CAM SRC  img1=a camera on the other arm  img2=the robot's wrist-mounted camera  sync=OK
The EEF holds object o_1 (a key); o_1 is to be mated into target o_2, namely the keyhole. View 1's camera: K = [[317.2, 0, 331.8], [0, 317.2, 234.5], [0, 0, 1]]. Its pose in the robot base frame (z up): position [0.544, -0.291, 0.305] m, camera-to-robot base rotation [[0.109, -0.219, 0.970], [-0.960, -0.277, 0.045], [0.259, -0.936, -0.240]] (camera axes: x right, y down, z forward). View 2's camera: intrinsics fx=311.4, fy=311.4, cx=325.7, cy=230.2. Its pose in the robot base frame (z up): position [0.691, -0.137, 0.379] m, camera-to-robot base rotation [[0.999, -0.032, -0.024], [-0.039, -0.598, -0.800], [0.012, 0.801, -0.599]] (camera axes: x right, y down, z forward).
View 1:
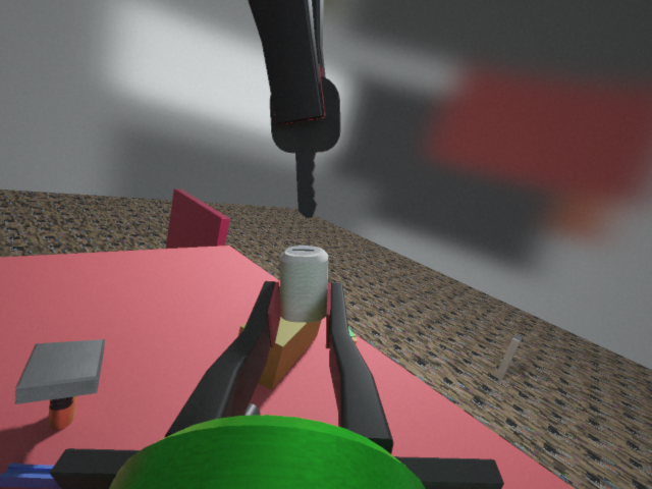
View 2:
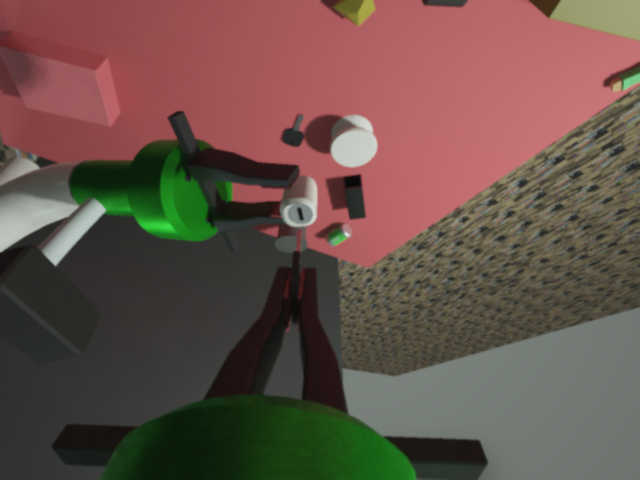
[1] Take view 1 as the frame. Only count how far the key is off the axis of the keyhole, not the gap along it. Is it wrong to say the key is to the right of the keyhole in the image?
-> No
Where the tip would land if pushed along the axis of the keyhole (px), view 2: (301, 217)
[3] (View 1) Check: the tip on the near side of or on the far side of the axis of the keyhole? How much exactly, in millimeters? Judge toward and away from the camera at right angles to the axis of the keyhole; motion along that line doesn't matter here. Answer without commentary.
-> Near side, 0.2 mm
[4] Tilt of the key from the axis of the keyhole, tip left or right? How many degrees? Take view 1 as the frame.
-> Right, 3°
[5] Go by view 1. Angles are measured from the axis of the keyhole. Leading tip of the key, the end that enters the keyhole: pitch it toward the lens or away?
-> Away
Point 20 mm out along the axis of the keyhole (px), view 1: (303, 203)
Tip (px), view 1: (309, 217)
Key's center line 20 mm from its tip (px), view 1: (307, 168)
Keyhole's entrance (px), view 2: (300, 214)
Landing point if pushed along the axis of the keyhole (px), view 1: (309, 250)
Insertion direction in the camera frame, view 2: [0.00, -0.64, 0.77]
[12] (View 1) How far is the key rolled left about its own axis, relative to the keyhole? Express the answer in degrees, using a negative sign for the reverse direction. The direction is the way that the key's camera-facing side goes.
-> 10
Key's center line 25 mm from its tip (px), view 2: (297, 264)
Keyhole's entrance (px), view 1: (303, 250)
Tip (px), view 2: (299, 233)
